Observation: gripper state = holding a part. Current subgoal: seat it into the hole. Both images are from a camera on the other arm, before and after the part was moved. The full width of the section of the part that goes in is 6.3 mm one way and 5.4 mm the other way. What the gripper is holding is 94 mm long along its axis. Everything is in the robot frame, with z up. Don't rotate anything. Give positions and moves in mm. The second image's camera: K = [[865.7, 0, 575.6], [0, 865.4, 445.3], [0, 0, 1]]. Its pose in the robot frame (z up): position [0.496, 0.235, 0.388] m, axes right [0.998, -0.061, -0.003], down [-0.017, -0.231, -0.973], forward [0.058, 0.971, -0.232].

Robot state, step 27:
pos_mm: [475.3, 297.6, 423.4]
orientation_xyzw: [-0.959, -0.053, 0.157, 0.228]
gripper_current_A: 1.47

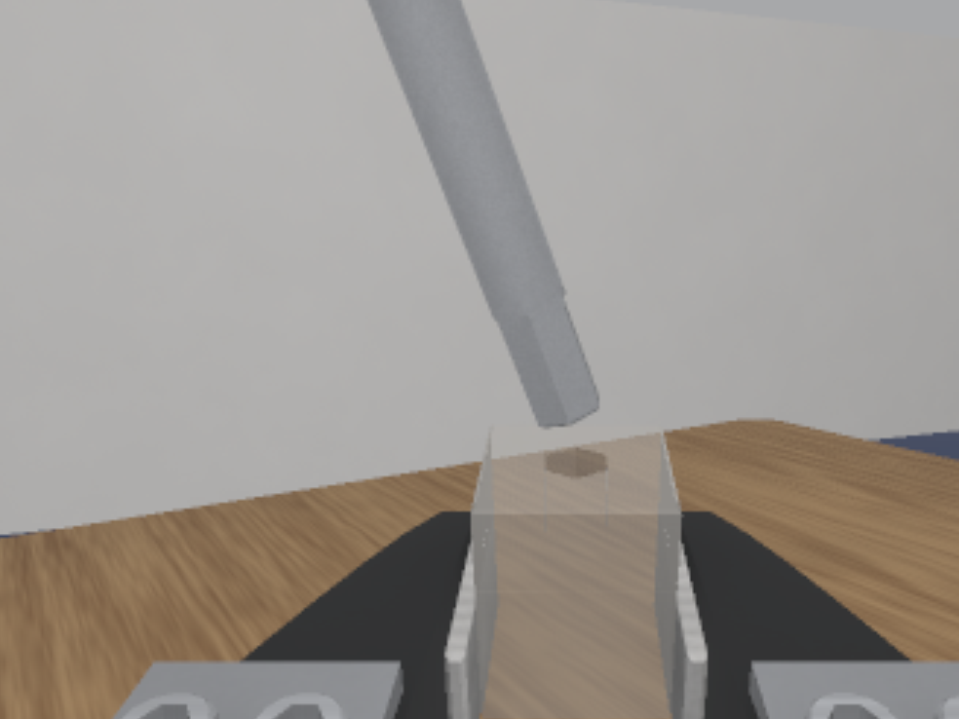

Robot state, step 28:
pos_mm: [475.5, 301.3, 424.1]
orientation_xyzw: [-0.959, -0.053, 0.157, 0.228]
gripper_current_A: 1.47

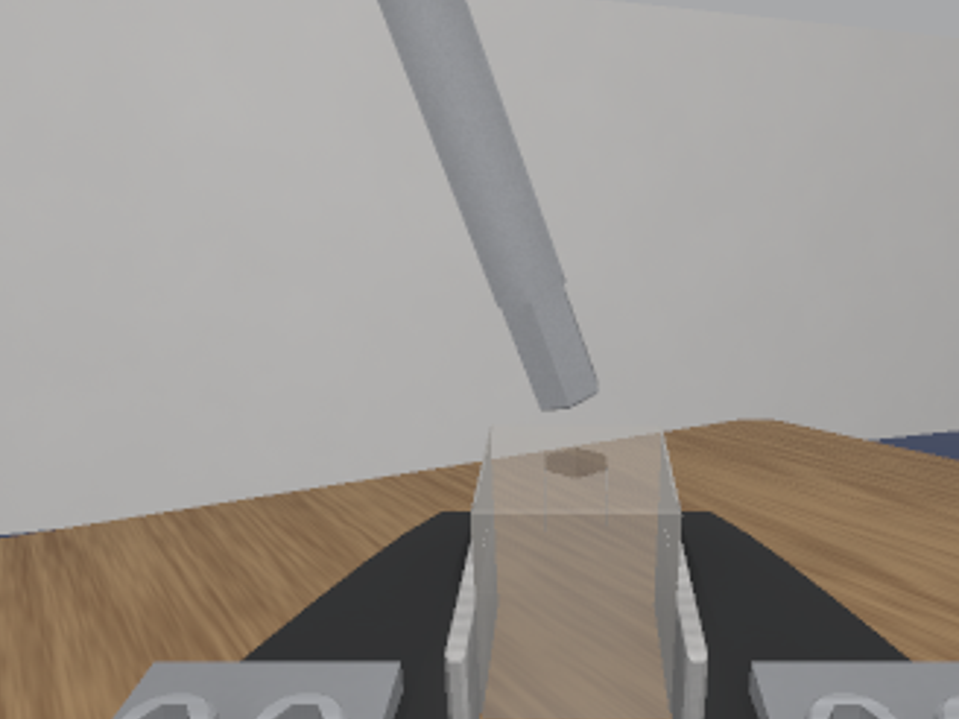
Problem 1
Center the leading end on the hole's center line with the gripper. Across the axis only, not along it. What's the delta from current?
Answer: [0.8, 5.3, 1.0]
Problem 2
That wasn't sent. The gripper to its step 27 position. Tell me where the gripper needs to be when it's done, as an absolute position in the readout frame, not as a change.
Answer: [475.3, 297.6, 423.4]
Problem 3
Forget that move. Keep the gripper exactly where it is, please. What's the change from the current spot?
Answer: [0.0, 0.0, 0.0]
